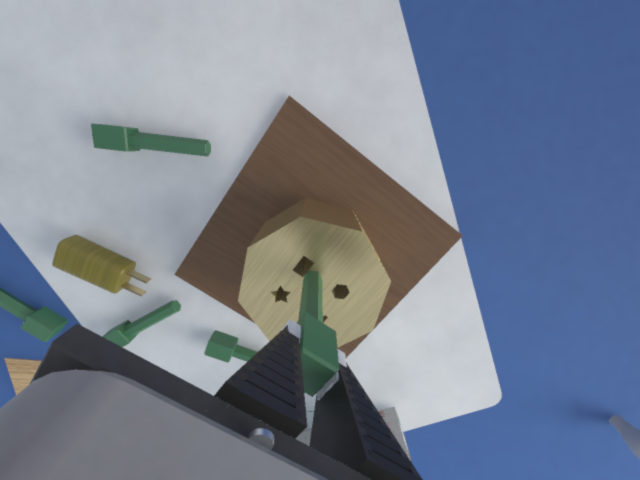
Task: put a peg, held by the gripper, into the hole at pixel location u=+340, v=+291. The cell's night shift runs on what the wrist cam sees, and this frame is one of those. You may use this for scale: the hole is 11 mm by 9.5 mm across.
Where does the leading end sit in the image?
[312, 278]
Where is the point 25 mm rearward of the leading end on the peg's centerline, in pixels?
[311, 301]
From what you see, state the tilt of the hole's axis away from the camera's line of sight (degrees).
29°
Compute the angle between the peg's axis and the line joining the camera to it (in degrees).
26°
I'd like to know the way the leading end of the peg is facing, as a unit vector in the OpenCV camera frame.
[0.00, -0.32, 0.95]
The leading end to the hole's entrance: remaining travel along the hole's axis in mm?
2.7 mm
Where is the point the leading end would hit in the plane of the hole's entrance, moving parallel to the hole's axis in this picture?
[313, 276]
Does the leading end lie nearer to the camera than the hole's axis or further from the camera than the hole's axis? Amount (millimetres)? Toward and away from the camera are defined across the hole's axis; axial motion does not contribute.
Nearer, 11.1 mm
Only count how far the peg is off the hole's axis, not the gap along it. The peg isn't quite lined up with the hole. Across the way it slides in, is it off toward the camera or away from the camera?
toward
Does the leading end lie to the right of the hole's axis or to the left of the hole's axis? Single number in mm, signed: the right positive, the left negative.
-15.7
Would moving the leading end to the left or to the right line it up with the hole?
Right
